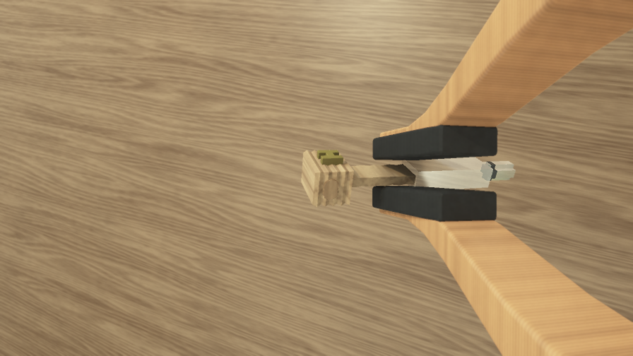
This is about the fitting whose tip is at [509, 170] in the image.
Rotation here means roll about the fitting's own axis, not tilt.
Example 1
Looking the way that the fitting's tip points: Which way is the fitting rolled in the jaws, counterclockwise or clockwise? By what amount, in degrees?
25 degrees clockwise
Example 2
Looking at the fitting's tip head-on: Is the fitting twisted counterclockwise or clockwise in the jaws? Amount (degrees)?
25 degrees counterclockwise
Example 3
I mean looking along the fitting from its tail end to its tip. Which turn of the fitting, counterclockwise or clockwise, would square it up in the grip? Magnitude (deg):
25 degrees counterclockwise
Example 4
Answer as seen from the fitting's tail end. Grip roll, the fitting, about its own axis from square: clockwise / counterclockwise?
Clockwise
